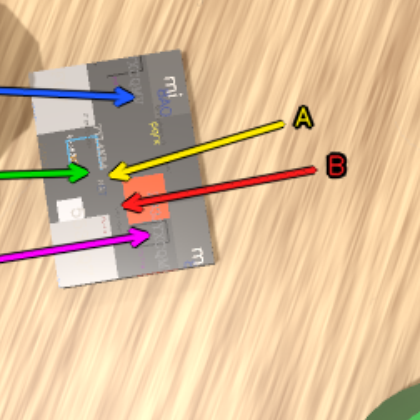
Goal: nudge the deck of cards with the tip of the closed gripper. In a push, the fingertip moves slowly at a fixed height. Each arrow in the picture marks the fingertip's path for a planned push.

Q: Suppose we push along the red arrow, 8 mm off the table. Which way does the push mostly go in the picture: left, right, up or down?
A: left

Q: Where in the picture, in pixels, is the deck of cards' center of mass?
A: (122, 169)

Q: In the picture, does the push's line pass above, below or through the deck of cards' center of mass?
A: Below it

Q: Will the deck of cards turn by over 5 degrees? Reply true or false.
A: true
